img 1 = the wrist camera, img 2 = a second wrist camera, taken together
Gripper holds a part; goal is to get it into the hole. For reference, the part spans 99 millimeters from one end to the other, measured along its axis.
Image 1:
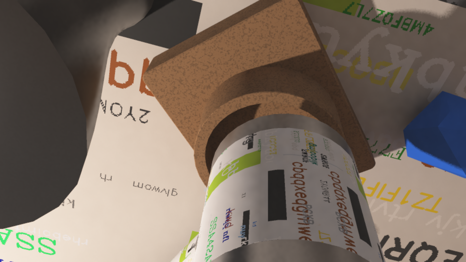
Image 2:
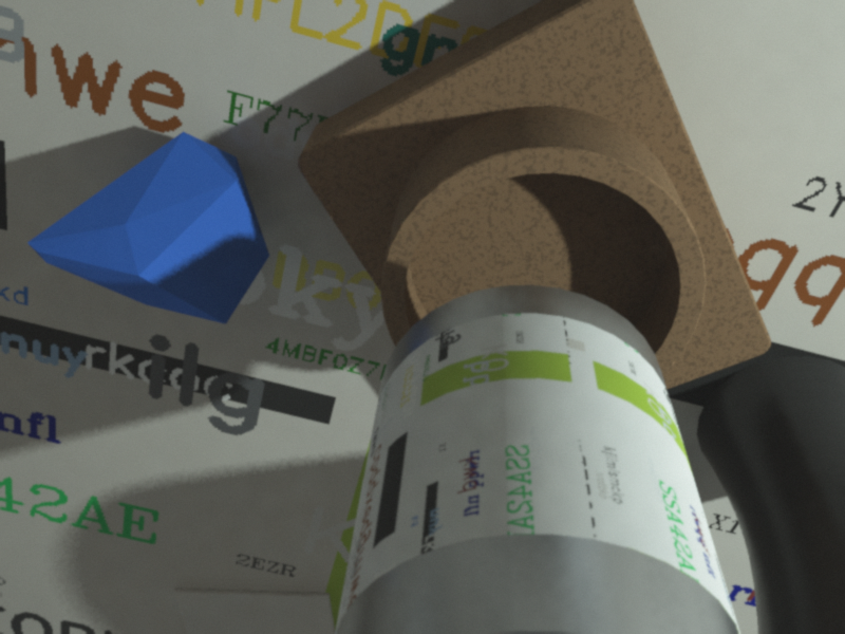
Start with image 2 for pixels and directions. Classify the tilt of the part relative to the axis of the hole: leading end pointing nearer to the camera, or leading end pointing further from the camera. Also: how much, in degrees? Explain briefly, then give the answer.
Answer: If it were straight, the part would be seen about 39° from end-on
It's seen about 39° from end-on
Its tail end leans 39 - 39 = 0°
Final answer: 0°

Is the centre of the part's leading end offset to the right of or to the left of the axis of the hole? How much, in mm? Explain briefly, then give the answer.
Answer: Leading end at [519, 400], hole at [540, 300]
Gap along the axis ≈ 25.1 mm
Pushed straight in, it lands at [516, 339]
Its miss has a component of 26.2 px to the left
Scale that way ≈ 4.0 px/mm
Offset = 26.2 / 4.0 = 6.6 mm
Final answer: left, 6.6 mm

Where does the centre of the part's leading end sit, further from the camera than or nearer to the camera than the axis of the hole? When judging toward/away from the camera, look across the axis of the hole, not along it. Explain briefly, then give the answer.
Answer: Image 2: leading end at [519, 400], hole at [540, 300]
Image 1: leading end at [282, 172], hole at [269, 159]
Let g be the gap along the axis, d the offset away from image 2's camera, and s the offset to the right in image 2
s ≈ -6.6 mm
In image 2 it looks 22.4 mm out along the axis: 0.53 g + 0.85 d + 0.03 s = 22.4
In image 1 it looks 5.7 mm out along the axis: 0.6 g - 0.8 d + 0.06 s = 5.7
Solving: g = 24.9 mm, d = 11.1 mm
Final answer: further

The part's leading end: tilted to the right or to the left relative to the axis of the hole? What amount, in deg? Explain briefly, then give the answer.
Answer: Leading end at [519, 400]
50 mm back along its center line: [528, 576]
If it were straight, that would be at [528, 576]
The difference has a component of 0.2 px to the right
At about 5.64 px/mm, that's 0.2 / 5.64 = 0.0 mm
Its tail end leans asin(0.0 / 50) = 0° that way
Final answer: 0°

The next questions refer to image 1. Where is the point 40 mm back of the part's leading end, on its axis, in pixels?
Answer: [285, 239]

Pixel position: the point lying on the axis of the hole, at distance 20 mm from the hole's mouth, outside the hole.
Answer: [269, 184]

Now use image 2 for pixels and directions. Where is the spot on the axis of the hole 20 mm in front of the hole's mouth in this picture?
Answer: [544, 346]

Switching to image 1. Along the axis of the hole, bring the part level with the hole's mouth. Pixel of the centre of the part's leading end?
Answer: [280, 141]

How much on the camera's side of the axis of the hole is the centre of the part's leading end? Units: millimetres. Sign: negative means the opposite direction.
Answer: 11.4

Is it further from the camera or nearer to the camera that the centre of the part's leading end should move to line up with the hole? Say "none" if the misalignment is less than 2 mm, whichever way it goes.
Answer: further
